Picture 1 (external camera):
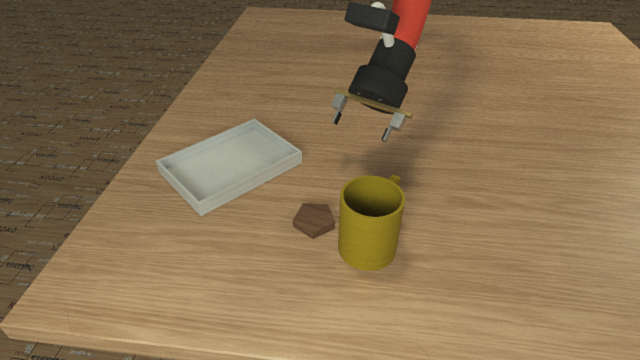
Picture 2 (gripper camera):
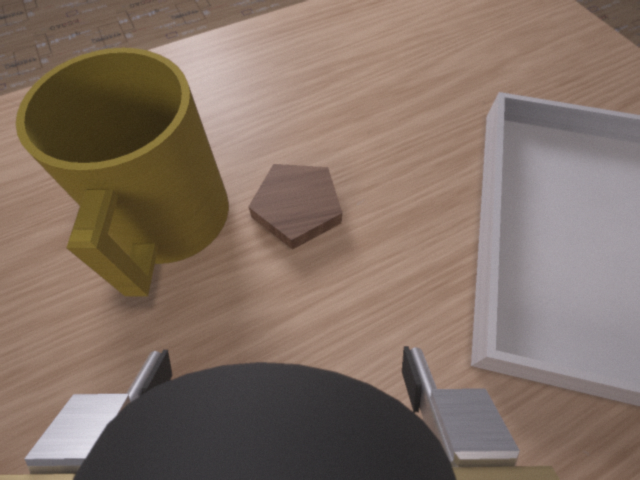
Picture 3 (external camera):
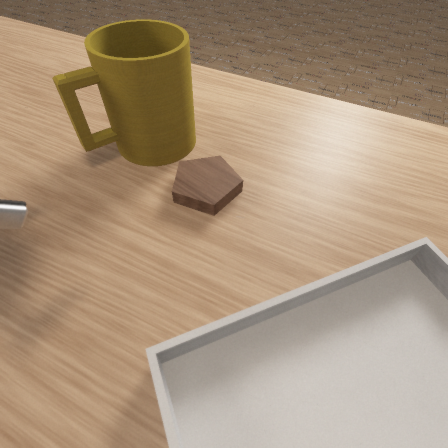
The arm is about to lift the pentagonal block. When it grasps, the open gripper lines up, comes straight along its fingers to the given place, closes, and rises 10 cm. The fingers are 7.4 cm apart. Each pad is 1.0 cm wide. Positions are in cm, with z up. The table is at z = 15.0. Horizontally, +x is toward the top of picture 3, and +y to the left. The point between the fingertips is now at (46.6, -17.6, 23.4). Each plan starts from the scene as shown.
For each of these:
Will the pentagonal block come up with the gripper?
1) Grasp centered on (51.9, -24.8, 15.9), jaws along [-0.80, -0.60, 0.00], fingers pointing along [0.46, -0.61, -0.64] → No
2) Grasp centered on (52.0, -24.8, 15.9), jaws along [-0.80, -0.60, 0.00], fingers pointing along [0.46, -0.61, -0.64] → No
